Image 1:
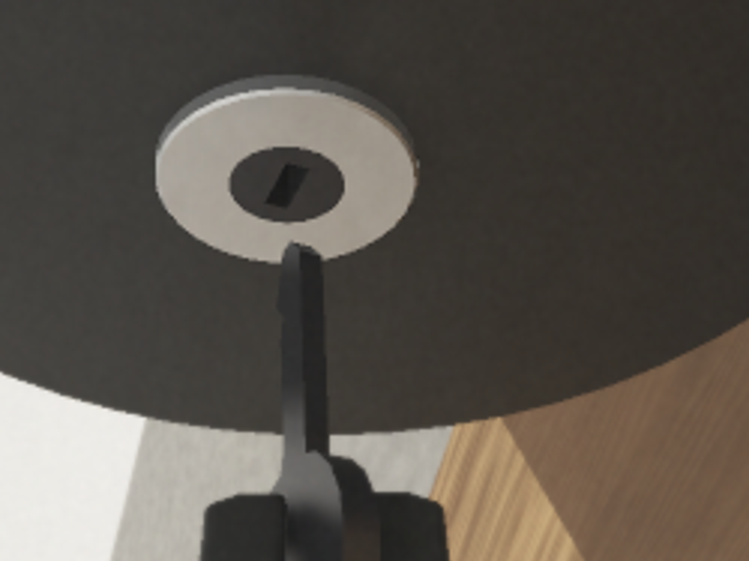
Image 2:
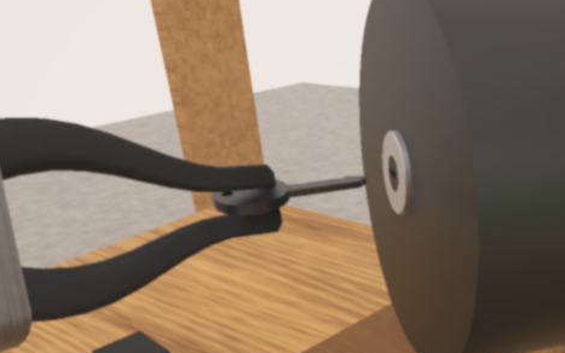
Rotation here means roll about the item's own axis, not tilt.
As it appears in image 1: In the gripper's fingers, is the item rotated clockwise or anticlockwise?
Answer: clockwise
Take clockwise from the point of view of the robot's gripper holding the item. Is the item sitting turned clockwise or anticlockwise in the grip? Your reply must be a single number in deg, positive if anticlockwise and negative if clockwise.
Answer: -24
